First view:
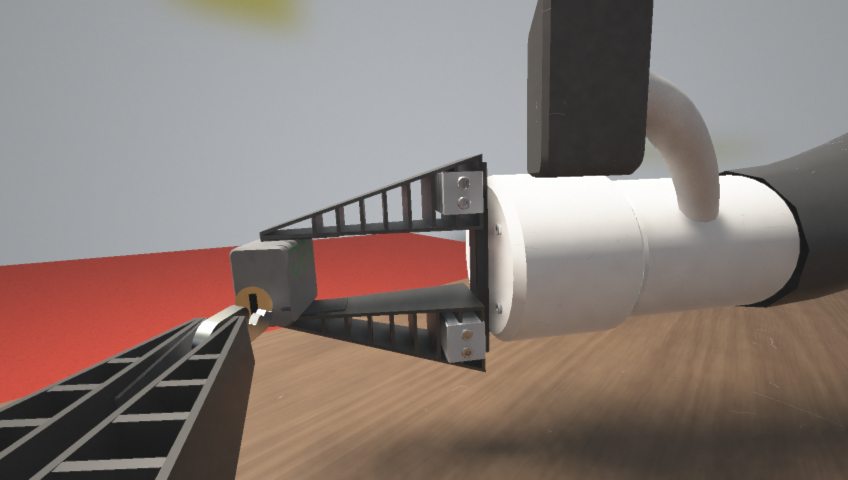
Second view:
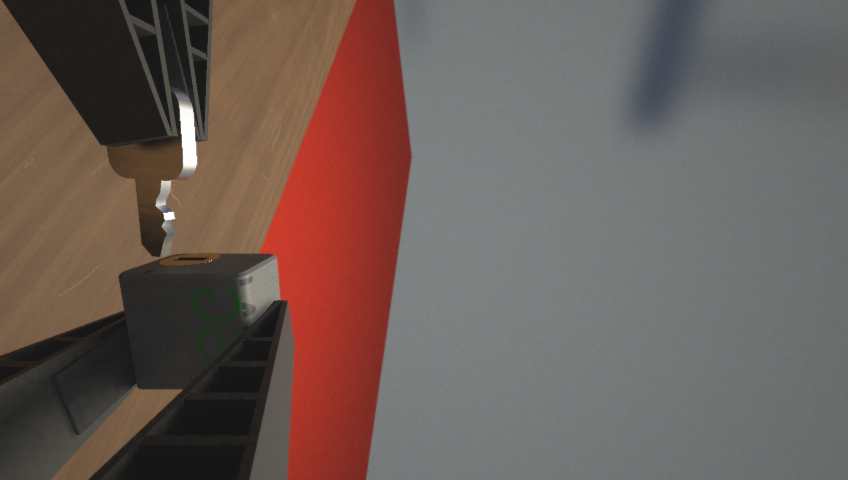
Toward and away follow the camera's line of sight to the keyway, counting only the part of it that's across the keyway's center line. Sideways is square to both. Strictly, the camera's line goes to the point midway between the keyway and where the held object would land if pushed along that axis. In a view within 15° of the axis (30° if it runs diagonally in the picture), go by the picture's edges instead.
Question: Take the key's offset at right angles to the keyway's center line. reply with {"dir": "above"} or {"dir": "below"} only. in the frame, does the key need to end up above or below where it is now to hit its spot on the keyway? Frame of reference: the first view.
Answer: {"dir": "above"}
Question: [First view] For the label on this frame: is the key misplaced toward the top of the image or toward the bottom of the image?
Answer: Bottom
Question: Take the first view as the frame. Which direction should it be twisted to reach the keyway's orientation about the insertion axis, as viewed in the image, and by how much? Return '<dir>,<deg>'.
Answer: counterclockwise,11
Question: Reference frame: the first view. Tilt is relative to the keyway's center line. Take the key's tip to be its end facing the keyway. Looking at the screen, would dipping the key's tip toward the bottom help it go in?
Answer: No
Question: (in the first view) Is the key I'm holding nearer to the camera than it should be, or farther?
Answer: It's nearer than it should be.
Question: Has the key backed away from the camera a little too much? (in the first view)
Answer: No
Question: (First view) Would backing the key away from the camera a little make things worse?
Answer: No
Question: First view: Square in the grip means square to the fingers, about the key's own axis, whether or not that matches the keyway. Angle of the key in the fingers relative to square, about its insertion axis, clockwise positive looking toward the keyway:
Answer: +11°
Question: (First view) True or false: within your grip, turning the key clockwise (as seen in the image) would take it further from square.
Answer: True
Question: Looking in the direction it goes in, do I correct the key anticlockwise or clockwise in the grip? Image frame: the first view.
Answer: anticlockwise
